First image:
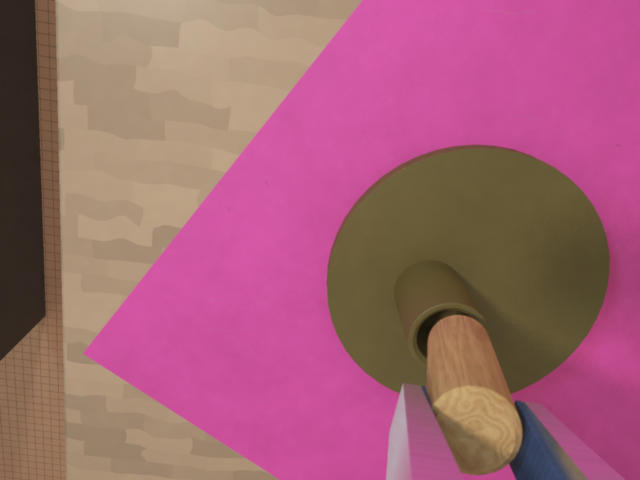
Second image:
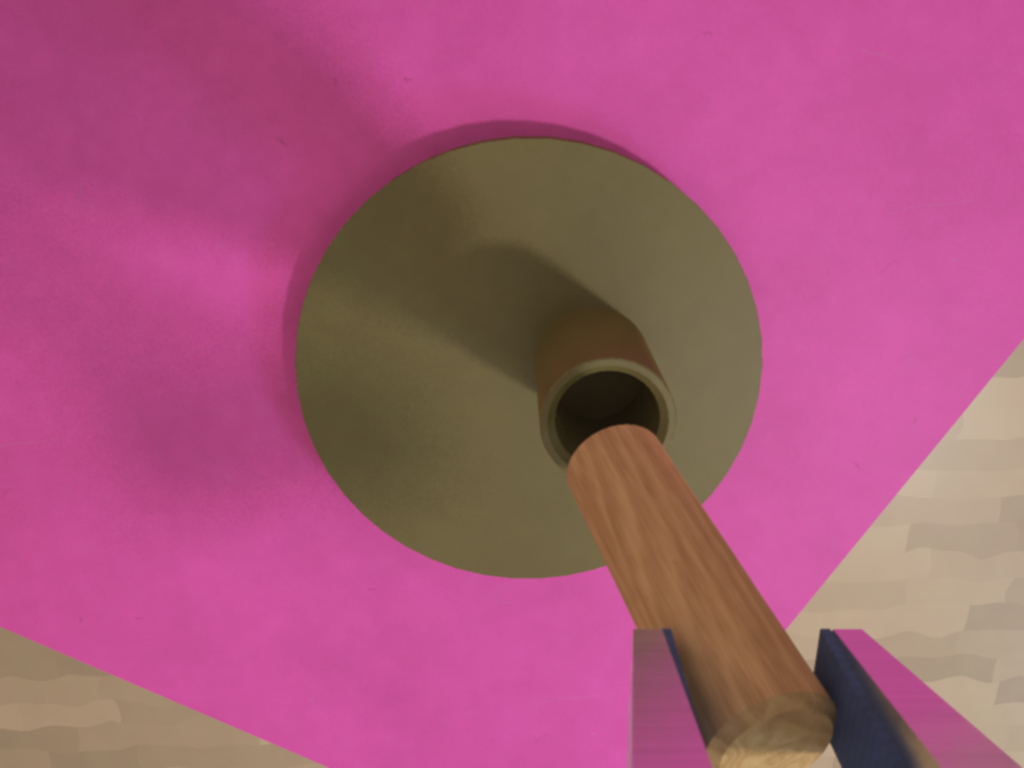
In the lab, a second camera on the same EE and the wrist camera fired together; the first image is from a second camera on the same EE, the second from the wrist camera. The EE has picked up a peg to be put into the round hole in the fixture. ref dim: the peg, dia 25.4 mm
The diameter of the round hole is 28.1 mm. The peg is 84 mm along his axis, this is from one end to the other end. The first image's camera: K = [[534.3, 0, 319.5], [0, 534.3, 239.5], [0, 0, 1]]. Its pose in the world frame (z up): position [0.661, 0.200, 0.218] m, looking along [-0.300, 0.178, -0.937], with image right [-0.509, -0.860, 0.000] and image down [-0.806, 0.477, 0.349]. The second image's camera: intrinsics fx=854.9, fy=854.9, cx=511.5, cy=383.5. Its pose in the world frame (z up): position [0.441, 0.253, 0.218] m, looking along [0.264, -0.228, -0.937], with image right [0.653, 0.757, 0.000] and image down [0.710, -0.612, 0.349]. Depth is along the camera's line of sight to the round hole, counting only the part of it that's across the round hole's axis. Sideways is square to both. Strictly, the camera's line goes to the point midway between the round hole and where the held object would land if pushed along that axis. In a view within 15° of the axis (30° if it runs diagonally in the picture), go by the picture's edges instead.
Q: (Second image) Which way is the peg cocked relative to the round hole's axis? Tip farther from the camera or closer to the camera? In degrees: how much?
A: closer, 15 degrees

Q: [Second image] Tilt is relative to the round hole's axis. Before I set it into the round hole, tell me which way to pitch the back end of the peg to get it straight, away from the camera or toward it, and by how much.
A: Toward the camera by 15°

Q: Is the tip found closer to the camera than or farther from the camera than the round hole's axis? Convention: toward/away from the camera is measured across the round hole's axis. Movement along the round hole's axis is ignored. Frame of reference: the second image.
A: farther

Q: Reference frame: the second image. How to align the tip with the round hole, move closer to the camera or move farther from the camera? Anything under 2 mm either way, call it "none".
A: closer

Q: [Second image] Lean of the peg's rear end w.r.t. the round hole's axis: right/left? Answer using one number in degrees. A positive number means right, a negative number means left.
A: 10

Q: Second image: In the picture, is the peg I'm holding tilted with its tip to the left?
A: Yes
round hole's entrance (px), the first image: x=448, y=339
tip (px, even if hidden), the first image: x=458, y=343
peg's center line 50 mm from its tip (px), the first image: x=465, y=387
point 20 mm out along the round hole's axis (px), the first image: x=459, y=365
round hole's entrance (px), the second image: x=608, y=423
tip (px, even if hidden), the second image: x=612, y=461
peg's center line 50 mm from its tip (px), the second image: x=694, y=607
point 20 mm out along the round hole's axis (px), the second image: x=616, y=455
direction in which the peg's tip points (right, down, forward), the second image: [-0.24, -0.52, 0.82]
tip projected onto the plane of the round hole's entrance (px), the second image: x=607, y=442
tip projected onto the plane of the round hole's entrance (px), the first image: x=451, y=329
